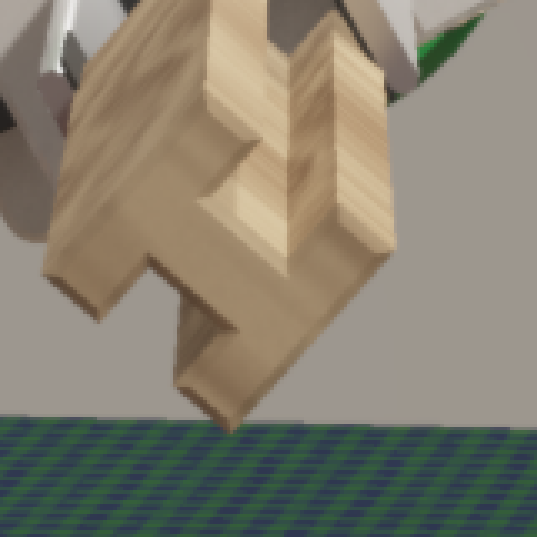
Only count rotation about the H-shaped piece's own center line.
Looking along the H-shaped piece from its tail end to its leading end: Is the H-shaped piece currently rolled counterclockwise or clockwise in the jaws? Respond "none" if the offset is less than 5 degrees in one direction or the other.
clockwise
